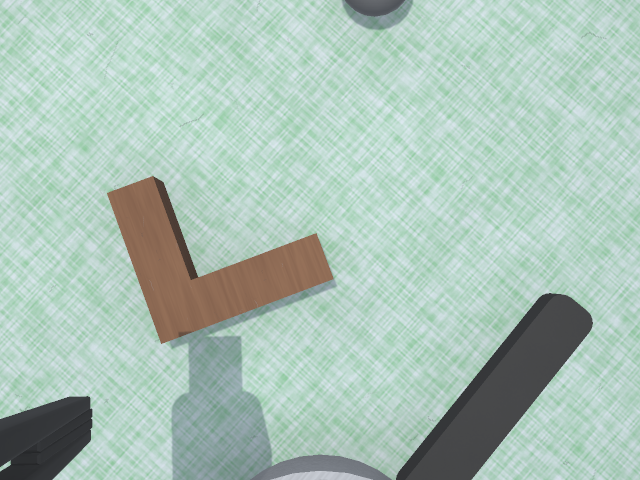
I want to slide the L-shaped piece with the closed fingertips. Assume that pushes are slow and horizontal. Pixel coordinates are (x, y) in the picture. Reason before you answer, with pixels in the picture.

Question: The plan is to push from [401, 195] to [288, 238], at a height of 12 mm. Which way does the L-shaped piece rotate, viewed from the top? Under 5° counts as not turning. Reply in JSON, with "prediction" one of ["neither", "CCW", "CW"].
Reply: Center of mass: [208, 268]
The line of the push goes through the center of mass.
That leaves almost no lever to turn it.
Answer: {"prediction": "neither"}
